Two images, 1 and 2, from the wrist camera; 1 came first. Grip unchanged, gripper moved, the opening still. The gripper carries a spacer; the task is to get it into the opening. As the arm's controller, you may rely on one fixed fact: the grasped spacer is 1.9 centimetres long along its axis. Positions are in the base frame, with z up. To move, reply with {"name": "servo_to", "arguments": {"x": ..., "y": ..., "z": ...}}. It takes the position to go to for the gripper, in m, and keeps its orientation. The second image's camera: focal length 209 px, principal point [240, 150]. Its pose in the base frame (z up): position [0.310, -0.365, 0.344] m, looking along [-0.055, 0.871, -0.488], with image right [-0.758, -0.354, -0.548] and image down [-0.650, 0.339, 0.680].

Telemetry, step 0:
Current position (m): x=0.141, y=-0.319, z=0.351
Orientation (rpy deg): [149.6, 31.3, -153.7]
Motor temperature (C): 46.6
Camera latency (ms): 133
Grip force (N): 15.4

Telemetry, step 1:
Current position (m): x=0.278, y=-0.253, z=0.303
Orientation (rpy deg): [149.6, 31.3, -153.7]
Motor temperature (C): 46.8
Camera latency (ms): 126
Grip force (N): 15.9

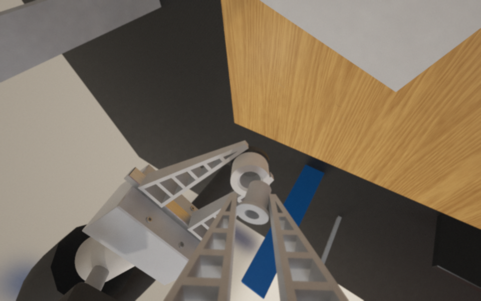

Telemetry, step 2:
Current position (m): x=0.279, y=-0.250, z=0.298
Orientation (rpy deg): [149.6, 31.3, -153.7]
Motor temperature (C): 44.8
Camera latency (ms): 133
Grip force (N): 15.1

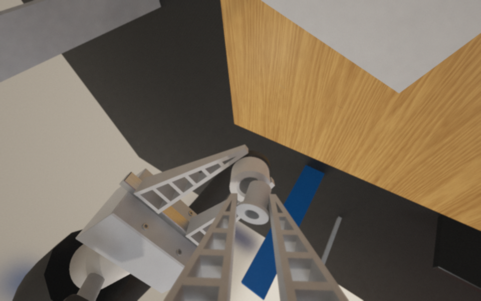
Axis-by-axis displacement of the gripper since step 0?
x=0.138, y=0.069, z=-0.053
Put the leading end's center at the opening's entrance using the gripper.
{"name": "servo_to", "arguments": {"x": 0.283, "y": -0.244, "z": 0.300}}
